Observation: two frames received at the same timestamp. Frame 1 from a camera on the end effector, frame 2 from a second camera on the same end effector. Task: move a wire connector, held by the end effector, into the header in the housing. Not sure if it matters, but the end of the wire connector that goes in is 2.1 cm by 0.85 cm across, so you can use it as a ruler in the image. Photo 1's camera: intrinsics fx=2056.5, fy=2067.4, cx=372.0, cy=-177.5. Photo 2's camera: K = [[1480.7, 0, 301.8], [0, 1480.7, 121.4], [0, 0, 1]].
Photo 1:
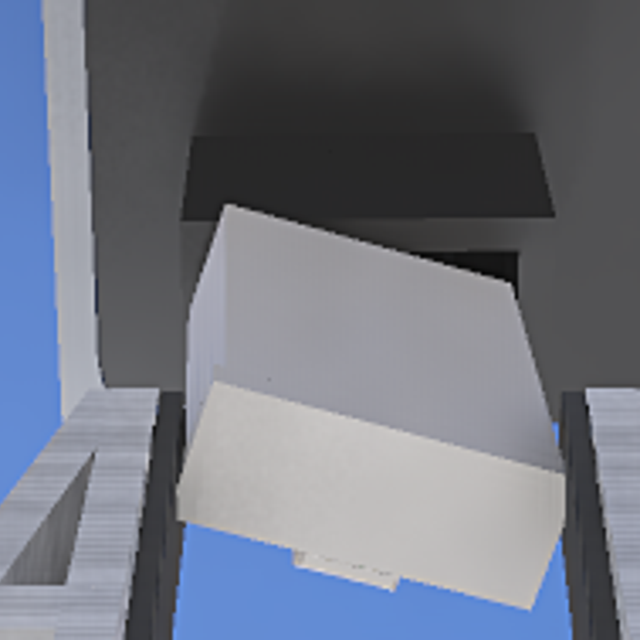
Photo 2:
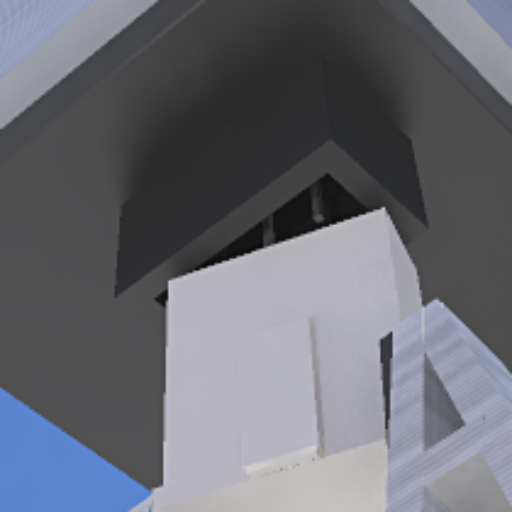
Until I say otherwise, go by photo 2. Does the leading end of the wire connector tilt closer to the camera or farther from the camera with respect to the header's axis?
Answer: Closer
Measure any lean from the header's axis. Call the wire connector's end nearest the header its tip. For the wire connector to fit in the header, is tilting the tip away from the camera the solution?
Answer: Yes
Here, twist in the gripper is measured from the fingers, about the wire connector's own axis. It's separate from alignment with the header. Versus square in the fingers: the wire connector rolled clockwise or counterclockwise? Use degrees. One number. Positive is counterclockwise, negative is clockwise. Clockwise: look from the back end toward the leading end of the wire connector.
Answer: -18
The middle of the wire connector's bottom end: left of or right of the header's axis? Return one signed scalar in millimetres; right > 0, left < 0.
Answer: +2
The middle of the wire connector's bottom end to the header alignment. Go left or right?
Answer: Left
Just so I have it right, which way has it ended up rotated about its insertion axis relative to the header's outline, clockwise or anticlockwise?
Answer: Clockwise
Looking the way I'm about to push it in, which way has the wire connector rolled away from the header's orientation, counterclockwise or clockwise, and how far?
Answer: Clockwise, 19°.
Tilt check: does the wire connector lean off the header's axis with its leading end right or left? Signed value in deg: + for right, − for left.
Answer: 0
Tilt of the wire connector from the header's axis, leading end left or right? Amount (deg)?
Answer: 0 deg
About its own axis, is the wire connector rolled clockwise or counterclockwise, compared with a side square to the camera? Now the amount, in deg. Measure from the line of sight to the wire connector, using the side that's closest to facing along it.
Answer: Counterclockwise, 20 deg
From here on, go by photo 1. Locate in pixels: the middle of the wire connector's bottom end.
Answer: (350,295)
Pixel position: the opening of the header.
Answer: (368,308)
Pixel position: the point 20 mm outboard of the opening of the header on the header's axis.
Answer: (376,472)
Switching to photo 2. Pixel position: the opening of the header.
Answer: (270,264)
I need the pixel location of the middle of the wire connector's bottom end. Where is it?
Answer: (292,273)
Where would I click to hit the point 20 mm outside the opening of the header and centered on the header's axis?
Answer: (279,425)
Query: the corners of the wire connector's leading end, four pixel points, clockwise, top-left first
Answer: (168,278), (384,205), (416,268), (207,337)
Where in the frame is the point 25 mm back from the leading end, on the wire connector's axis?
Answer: (308,496)
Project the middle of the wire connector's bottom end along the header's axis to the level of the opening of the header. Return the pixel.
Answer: (292,266)
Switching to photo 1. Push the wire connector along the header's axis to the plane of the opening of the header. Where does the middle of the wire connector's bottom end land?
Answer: (350,288)
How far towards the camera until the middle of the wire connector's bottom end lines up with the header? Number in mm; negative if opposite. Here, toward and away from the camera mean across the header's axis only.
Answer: -2
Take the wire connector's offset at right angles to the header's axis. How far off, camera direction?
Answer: 2 mm too close to the camera.
